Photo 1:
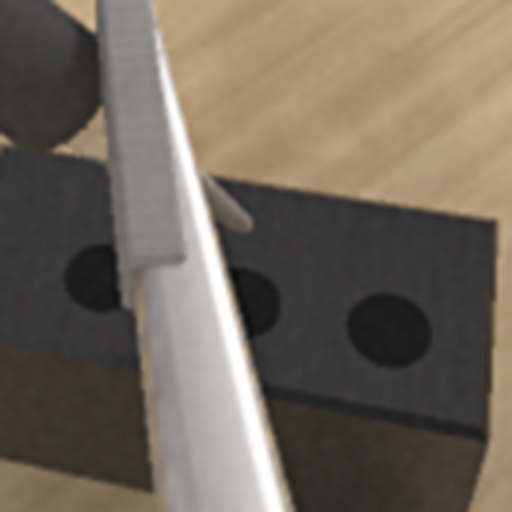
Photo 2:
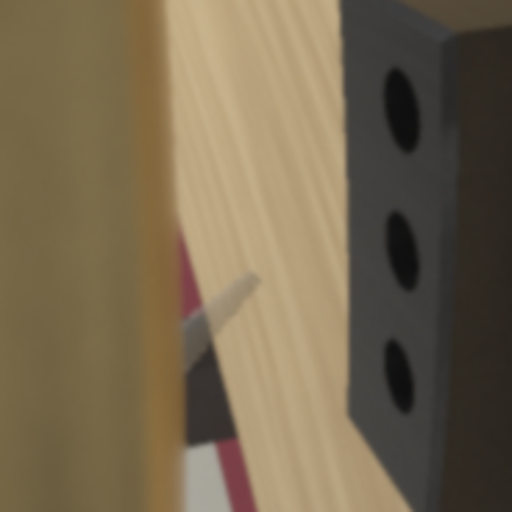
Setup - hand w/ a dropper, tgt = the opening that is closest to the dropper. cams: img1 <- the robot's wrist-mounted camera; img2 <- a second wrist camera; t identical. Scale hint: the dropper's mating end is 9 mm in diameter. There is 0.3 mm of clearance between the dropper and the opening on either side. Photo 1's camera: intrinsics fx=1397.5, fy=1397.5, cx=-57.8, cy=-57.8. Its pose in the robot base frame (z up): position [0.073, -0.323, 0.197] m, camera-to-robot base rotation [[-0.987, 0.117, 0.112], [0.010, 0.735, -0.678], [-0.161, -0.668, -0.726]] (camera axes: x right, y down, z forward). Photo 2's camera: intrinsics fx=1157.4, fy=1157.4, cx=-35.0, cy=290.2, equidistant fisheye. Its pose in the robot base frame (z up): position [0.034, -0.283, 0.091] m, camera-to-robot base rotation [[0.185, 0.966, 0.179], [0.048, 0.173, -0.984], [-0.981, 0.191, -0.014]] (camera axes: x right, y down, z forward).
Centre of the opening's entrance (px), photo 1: [240, 302]
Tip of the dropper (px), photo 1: [245, 226]
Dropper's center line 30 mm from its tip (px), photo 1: [76, 104]
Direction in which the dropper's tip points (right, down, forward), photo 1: [0.68, 0.51, 0.52]
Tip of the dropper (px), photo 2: [255, 276]
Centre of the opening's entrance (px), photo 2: [401, 251]
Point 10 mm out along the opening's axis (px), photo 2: [322, 267]
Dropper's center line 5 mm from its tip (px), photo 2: [223, 307]
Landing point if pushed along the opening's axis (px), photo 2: [402, 246]
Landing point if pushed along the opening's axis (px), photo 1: [246, 304]

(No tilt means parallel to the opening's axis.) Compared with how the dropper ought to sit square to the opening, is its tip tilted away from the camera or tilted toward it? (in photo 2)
Toward it

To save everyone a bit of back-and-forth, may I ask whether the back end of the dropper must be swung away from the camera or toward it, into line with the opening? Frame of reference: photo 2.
Toward
